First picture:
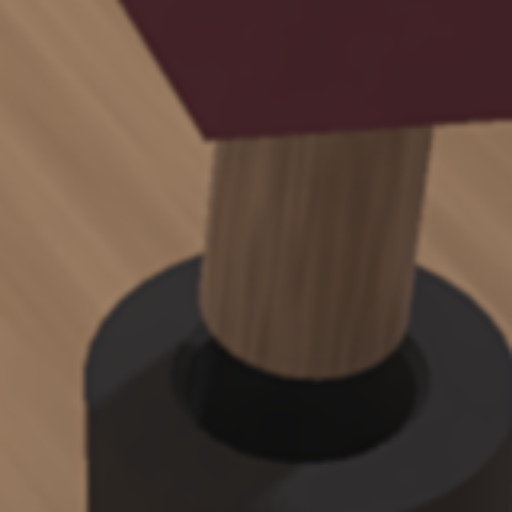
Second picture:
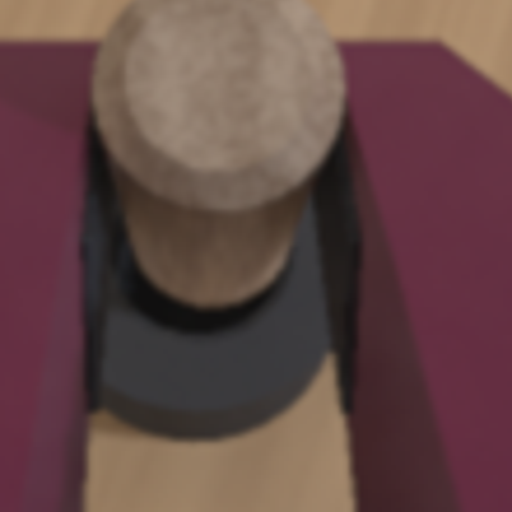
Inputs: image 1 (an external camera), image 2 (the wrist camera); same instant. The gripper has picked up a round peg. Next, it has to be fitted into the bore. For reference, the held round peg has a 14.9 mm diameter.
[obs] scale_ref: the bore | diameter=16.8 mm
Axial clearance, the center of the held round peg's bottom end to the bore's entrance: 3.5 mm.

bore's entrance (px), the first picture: (300,376)
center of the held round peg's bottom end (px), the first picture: (301,323)
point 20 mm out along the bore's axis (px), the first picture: (301,155)
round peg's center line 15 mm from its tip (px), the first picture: (319,168)
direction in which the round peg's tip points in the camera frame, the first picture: [-0.02, 0.81, 0.59]
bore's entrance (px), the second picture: (196,247)
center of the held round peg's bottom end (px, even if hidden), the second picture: (211,227)
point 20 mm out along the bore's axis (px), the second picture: (198,189)
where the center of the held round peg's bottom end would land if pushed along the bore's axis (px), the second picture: (210,236)
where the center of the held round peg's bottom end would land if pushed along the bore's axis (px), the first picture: (301,361)
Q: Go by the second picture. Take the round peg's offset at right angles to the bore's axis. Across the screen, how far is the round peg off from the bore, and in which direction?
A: 1.3 mm to the right
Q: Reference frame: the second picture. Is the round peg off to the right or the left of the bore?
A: It's off to the right.
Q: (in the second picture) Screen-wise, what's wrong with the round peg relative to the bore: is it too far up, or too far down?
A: It's too far up on the screen.
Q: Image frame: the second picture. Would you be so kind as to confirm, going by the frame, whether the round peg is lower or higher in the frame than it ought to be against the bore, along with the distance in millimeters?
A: Higher, 1.0 mm
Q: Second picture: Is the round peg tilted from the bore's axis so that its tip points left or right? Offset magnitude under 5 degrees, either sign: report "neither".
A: neither
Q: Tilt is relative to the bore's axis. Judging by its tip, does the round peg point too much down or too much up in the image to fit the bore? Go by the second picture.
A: up
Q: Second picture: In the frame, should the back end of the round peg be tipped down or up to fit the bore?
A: up
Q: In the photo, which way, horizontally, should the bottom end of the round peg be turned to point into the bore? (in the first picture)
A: Right
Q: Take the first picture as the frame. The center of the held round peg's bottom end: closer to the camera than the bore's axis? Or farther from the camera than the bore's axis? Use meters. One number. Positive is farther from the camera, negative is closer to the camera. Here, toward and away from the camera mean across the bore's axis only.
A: 0.0017
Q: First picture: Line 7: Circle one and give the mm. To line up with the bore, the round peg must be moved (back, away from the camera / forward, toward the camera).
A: Forward, toward the camera, 1.7 mm
